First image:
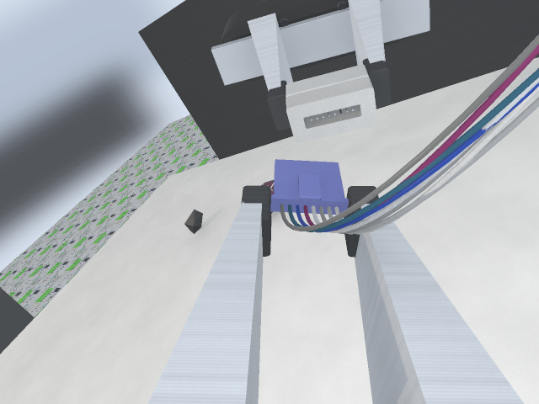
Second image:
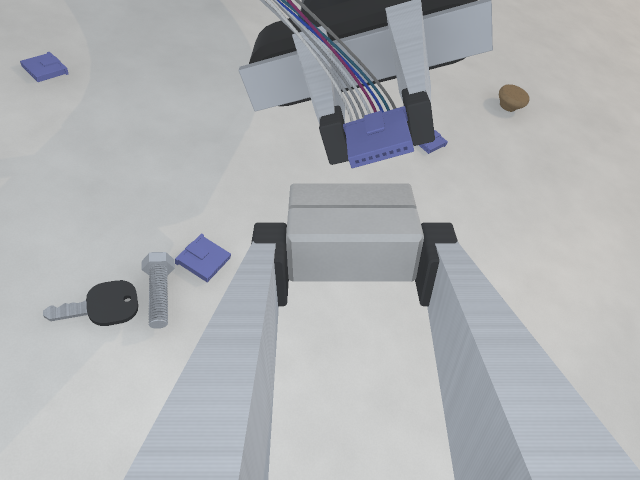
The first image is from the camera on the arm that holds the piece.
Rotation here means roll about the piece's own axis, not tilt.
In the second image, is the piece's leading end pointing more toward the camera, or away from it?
Toward
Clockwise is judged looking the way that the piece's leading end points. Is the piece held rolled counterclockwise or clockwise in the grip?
Clockwise
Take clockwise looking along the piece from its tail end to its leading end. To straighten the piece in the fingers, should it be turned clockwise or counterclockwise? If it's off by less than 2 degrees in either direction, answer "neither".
Counterclockwise
